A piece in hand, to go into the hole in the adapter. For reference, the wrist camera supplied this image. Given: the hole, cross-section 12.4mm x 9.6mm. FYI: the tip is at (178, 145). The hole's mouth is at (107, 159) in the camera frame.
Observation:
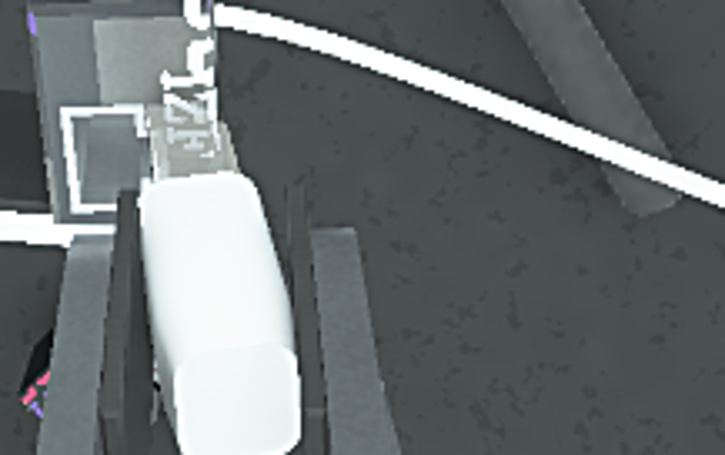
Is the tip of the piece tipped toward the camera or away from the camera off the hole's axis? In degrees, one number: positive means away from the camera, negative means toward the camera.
1
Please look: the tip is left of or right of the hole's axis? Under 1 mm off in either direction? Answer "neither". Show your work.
Tip at (178, 145), hole at (107, 159)
Gap along the axis ≈ 1.0 mm
Pushed straight in, it lands at (178, 139)
Its miss has a component of 69.5 px right
Scale that way ≈ 8.8 px/mm
Offset = 69.5 / 8.8 = 7.9 mm
=> Right
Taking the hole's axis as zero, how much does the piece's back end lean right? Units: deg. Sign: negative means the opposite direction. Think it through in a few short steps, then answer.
Tip at (178, 145)
30 mm back along its center line: (223, 340)
If it were straight, that would be at (172, 344)
The difference has a component of 50.8 px right
At about 10.81 px/mm, that's 50.8 / 10.81 = 4.7 mm
Its back end leans asin(4.7 / 30) = 9° that way, so its tip points left
=> 9
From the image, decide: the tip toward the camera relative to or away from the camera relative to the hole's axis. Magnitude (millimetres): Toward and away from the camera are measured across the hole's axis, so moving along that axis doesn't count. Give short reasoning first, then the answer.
Tip at (178, 145), hole at (107, 159)
Gap along the axis ≈ 1.0 mm
Pushed straight in, it lands at (178, 139)
Its miss has a component of 25.5 px toward the camera
Scale that way ≈ 7.3 px/mm
Offset = 25.5 / 7.3 = 3.5 mm
=> Toward, 3.5 mm
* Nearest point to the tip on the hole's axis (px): (106, 164)
